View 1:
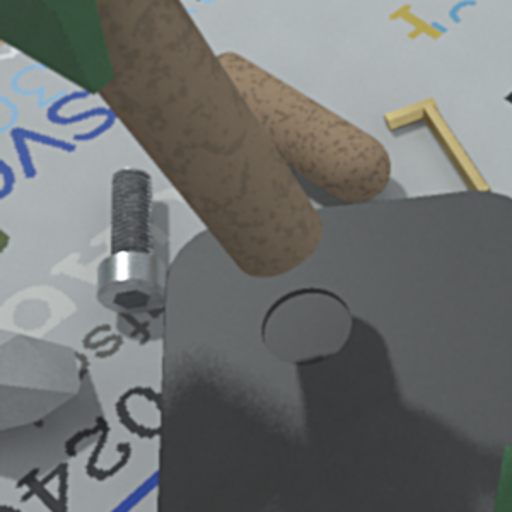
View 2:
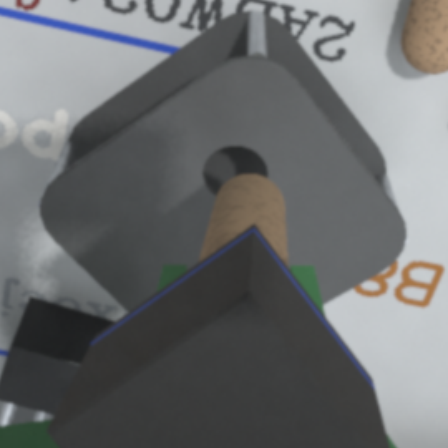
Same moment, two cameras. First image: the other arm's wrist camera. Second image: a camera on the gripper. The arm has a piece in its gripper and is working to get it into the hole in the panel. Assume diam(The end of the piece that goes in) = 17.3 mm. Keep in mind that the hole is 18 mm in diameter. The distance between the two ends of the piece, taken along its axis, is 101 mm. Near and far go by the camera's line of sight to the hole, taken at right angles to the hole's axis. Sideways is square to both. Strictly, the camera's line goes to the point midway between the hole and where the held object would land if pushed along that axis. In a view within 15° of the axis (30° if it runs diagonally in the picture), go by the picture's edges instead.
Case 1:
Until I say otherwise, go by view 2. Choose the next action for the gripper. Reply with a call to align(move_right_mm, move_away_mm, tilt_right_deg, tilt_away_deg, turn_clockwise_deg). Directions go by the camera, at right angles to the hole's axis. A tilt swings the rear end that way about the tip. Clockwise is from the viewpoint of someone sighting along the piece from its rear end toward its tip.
align(-3.9, 4.3, 2, 17, 0)
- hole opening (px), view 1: [306, 325]
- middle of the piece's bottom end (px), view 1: [279, 240]
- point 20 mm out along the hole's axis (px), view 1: [289, 273]
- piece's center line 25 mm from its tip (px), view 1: [209, 144]
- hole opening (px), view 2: [235, 174]
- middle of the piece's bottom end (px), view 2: [249, 208]
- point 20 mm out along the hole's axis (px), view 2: [233, 215]
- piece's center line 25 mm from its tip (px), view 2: [246, 241]
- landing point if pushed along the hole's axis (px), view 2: [249, 160]
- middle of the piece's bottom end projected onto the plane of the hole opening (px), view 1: [300, 302]

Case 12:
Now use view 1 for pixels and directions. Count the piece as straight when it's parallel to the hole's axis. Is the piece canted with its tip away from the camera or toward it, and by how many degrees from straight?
Tip toward the camera, 12°

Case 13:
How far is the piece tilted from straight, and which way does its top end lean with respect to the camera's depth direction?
12 degrees, top end away from the camera
